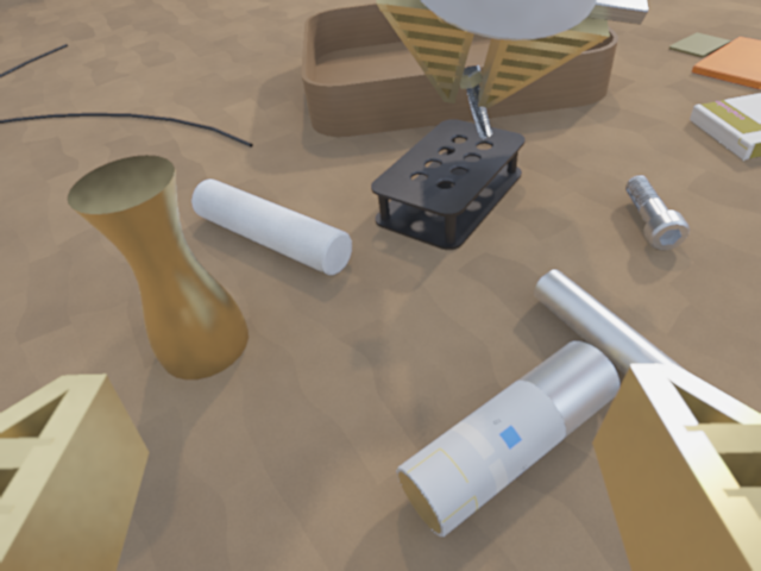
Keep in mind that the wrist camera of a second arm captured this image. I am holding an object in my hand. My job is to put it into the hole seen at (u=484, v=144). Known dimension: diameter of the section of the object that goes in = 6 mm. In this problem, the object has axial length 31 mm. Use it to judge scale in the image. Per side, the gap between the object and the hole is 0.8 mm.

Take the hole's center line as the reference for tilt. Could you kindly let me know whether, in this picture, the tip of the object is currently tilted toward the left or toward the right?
The tip is tilted toward the right.
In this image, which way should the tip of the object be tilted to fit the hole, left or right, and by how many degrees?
Left, 16 degrees
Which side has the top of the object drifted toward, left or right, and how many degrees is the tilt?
Left, 16°
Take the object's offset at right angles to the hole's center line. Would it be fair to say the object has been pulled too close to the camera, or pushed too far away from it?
pulled
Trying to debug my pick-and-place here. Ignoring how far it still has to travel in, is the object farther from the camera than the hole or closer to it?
Closer
